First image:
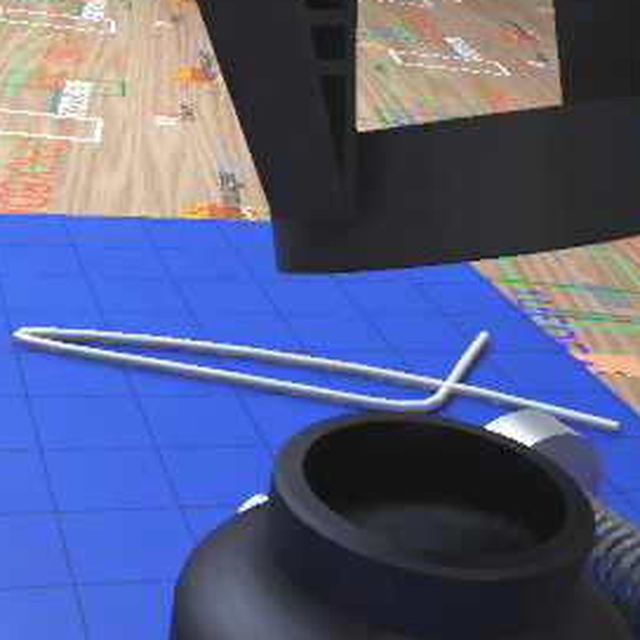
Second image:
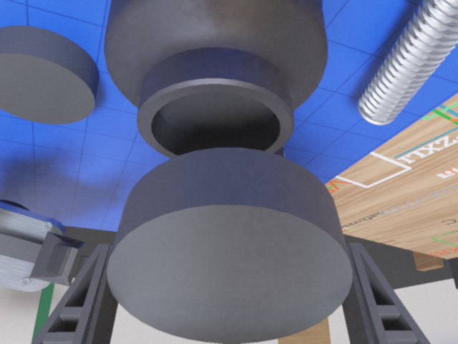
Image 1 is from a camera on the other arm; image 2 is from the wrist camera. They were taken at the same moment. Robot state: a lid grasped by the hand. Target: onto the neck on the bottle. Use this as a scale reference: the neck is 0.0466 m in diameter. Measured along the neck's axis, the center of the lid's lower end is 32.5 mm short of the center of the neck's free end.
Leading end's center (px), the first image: (466, 247)
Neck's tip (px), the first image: (434, 482)
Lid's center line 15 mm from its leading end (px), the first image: (456, 134)
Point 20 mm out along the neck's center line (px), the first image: (462, 354)
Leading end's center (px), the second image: (230, 229)
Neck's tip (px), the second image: (216, 132)
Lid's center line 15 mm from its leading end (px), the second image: (229, 282)
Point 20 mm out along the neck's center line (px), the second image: (215, 194)
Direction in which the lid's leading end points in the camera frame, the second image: [0.01, -0.66, 0.75]
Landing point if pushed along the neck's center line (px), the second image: (229, 119)
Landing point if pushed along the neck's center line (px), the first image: (422, 456)
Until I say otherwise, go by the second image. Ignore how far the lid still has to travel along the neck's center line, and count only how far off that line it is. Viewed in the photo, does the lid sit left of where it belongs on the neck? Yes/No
No
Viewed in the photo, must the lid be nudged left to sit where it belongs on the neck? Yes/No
Yes
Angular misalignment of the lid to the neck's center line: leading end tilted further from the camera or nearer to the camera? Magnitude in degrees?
Further, 21.5°
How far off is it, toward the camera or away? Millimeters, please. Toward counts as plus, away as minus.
+7 mm
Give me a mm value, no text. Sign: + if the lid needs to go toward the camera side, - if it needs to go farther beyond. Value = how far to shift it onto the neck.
-7
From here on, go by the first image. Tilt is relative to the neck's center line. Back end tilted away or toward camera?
away
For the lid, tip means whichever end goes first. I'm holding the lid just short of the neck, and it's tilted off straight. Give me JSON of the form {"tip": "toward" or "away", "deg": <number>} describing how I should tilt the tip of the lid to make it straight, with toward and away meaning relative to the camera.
{"tip": "away", "deg": 13.4}
